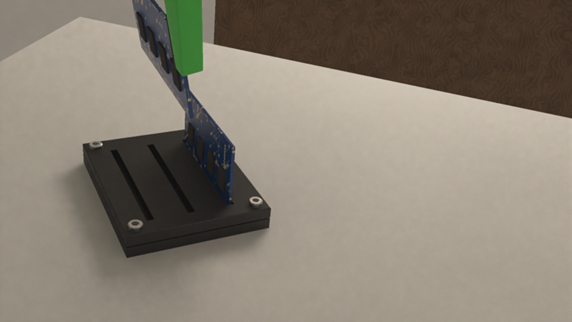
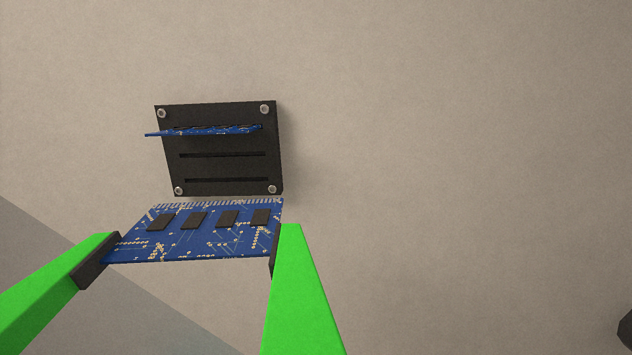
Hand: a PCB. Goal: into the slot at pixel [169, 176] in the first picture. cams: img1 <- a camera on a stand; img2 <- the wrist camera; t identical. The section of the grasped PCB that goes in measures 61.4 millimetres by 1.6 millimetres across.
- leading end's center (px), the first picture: (165, 80)
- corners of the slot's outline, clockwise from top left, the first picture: (146, 145), (153, 144), (195, 211), (188, 212)
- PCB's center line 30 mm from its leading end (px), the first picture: (153, 13)
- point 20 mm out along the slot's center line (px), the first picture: (169, 139)
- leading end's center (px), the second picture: (219, 201)
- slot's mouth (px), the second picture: (222, 154)
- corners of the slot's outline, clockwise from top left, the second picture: (179, 153), (265, 151), (265, 155), (180, 158)
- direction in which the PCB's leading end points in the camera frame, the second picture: [-0.02, -0.47, 0.88]
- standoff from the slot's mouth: 63 mm
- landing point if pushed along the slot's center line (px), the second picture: (256, 167)
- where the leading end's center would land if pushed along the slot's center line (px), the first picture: (164, 207)

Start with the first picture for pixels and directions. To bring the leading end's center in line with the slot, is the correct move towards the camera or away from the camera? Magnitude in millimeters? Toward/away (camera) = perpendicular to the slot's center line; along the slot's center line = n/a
away, 26 mm

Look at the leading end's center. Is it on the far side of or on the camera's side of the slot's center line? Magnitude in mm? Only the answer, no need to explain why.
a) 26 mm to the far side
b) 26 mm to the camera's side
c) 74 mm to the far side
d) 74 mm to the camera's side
b

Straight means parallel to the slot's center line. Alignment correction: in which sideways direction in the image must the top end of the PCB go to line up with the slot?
Right

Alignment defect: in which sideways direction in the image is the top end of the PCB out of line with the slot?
Left

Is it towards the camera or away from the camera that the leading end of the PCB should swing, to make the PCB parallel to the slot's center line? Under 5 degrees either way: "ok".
towards

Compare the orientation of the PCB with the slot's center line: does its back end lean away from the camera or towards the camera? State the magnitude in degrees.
towards, 7 degrees

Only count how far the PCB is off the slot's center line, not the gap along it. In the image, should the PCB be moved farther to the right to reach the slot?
Yes

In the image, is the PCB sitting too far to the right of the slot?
No

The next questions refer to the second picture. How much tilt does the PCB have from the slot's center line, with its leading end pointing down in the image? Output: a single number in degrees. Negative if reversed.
-11

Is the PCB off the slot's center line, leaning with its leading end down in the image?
no
